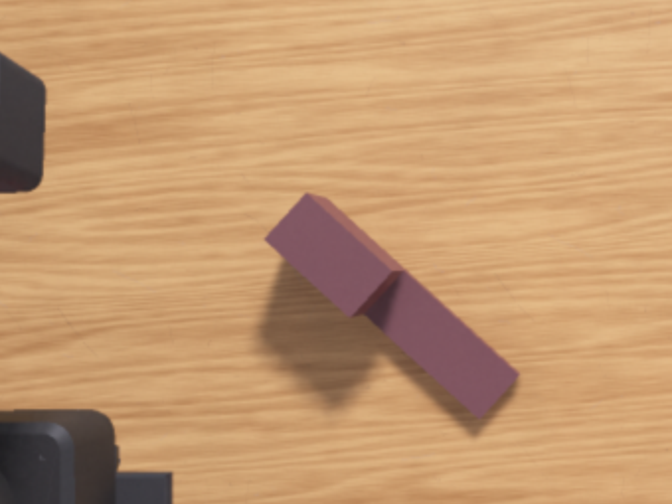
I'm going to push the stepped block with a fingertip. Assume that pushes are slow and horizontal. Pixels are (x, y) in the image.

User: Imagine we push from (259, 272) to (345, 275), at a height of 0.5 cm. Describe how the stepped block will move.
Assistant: It slides, and turns clockwise by about 20° (seen from above).
